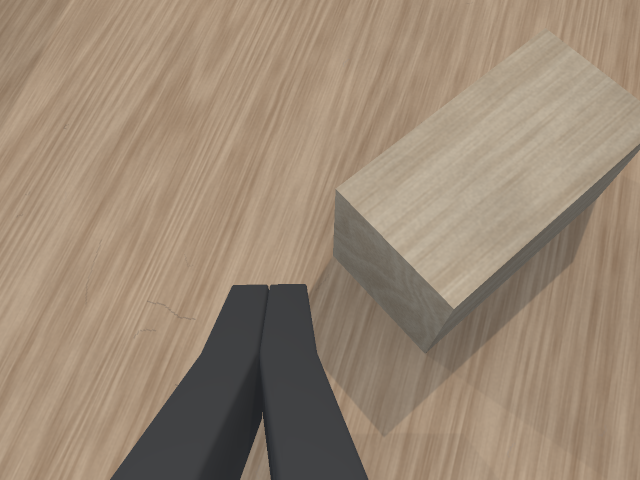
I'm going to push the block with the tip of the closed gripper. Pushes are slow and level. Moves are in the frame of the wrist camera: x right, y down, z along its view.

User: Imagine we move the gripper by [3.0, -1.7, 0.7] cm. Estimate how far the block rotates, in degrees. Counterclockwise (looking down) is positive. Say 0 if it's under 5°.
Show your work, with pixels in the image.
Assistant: The push goes from [270, 315] to [414, 232].
In the image, it goes mostly right.
The center of mass is at [483, 194]. Projected to the push's height, it's at [487, 187].
The push's line passes through the center of mass.
Pushing right, through the center of mass, slides it with almost no turn.
Answer: 0

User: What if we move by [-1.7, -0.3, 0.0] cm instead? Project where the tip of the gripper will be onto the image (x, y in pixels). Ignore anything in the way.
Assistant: [187, 298]
